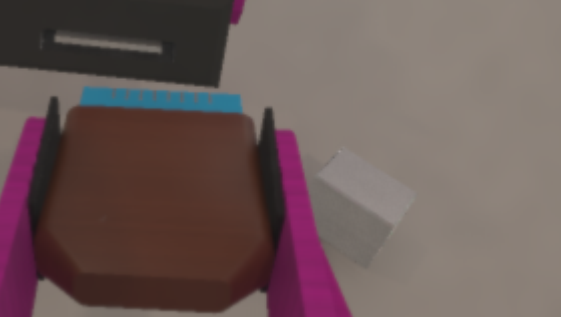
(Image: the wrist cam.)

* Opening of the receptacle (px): (108, 46)
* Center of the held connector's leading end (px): (161, 100)
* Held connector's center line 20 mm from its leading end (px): (158, 165)
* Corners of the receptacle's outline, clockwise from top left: (40, 28), (176, 42), (173, 63), (39, 49)
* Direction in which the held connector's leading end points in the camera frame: [0.04, -0.53, 0.85]
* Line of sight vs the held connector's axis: 31.3°
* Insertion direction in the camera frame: [0.00, -0.48, 0.88]
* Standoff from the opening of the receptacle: 2.45 cm
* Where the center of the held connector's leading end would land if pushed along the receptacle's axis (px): (160, 47)
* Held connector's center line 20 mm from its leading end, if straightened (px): (162, 158)

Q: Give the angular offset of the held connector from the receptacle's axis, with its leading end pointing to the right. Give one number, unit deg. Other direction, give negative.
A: 1.9

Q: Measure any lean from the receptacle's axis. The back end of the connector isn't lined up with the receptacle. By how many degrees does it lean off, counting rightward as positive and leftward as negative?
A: -1.9°

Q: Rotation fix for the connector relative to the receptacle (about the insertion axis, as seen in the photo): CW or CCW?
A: CW

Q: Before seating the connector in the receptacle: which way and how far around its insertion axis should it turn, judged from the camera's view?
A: clockwise 4.3°

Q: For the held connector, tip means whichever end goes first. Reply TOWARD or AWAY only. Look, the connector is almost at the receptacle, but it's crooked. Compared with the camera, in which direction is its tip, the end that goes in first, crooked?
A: TOWARD

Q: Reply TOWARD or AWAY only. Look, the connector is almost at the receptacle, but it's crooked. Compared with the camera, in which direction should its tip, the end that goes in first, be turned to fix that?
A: AWAY
